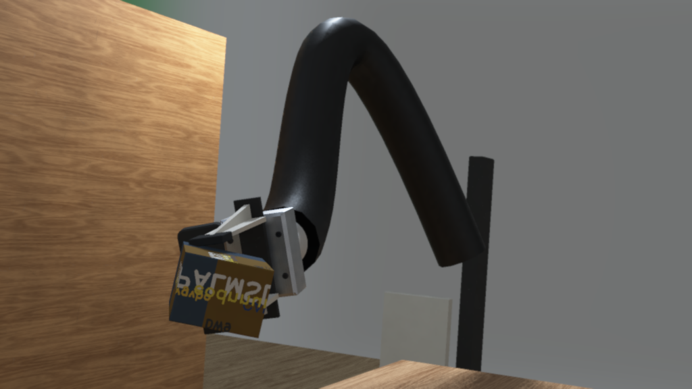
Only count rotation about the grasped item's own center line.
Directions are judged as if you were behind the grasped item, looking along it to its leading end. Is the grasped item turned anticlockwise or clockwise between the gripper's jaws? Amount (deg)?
anticlockwise, 23°

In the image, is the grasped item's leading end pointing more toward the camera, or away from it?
toward
